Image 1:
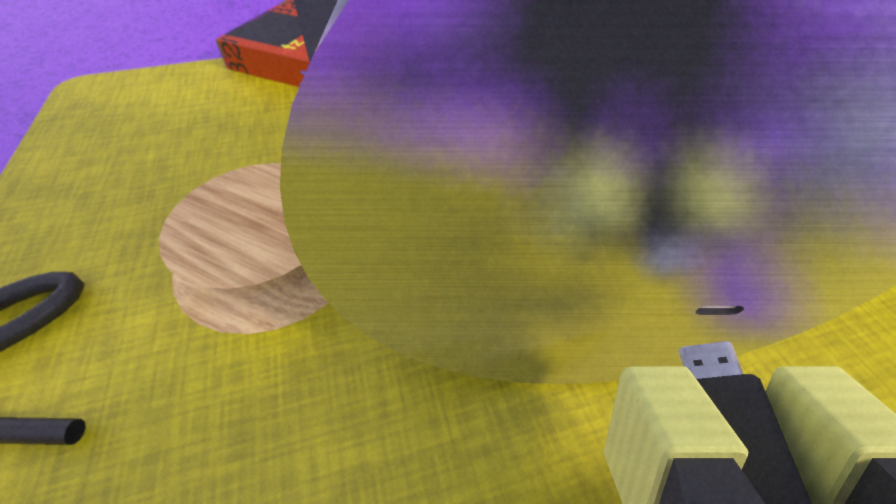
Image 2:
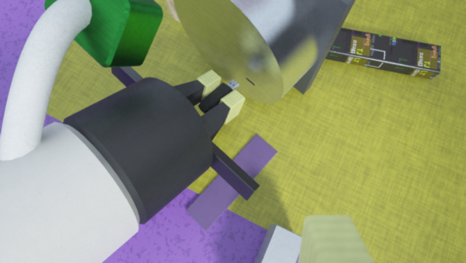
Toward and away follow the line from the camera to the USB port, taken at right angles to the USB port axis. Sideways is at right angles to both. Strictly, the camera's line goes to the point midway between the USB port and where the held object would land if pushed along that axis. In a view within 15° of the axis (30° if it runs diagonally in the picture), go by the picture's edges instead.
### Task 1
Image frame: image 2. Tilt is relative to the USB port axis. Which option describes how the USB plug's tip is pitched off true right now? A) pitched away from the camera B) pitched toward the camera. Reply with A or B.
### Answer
B
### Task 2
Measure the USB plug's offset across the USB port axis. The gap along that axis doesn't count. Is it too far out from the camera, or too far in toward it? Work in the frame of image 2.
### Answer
Too far out from the camera, 1 mm.
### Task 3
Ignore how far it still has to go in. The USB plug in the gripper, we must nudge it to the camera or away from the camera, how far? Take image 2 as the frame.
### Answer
To the camera, 1 mm.
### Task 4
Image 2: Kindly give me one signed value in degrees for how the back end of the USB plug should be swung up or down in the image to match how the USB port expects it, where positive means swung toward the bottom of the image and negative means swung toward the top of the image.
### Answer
+4°
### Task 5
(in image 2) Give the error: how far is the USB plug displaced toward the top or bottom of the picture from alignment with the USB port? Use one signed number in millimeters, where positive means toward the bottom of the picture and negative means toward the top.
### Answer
-7 mm
